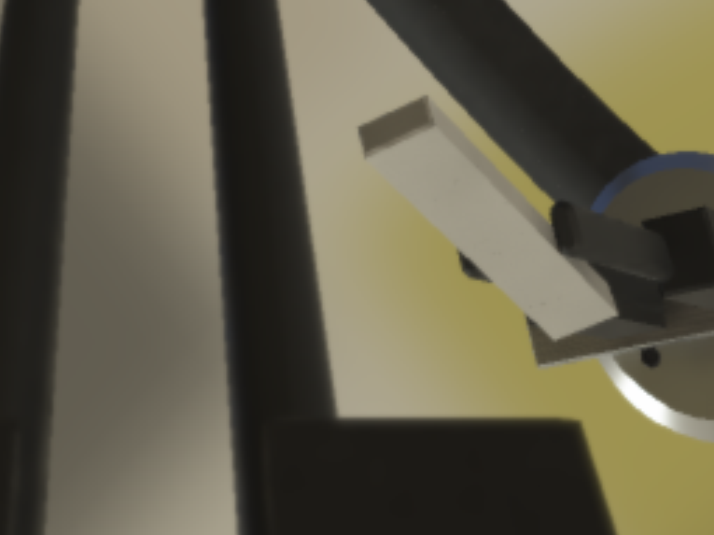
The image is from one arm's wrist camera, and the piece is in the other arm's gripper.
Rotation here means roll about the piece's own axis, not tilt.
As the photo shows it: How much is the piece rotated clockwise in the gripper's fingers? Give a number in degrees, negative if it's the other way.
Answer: -10
